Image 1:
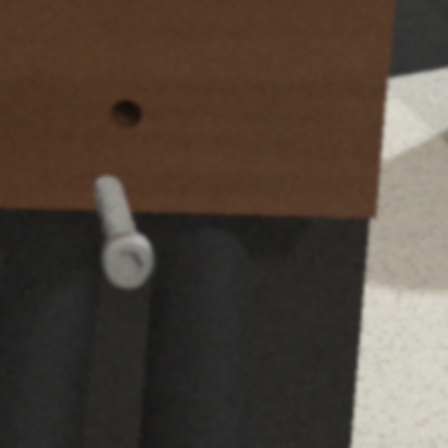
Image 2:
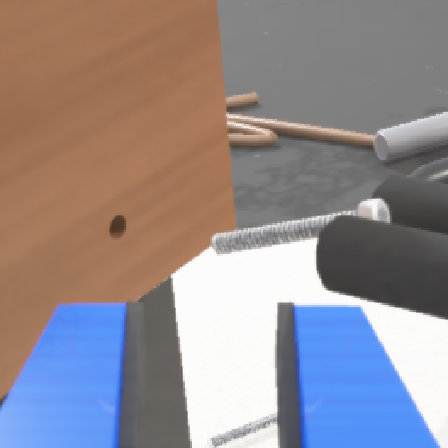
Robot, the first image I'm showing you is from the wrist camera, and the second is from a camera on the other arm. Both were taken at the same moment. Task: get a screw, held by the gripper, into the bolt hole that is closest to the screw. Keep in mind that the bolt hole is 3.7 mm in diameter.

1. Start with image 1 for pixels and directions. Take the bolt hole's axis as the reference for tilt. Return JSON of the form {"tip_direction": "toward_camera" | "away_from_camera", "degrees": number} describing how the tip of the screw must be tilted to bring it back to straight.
{"tip_direction": "toward_camera", "degrees": 18}
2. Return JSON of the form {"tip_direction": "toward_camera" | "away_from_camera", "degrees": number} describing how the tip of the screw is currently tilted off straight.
{"tip_direction": "away_from_camera", "degrees": 18}
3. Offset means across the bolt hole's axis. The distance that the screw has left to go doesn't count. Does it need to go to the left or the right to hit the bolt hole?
right
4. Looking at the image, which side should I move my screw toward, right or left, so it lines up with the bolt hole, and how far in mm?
Right, 1 mm
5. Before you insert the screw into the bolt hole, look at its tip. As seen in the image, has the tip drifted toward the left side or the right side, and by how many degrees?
The left side, 6 degrees
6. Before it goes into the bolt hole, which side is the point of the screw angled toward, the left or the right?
It's angled toward the left.
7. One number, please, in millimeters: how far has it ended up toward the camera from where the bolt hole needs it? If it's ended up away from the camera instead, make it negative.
+1 mm
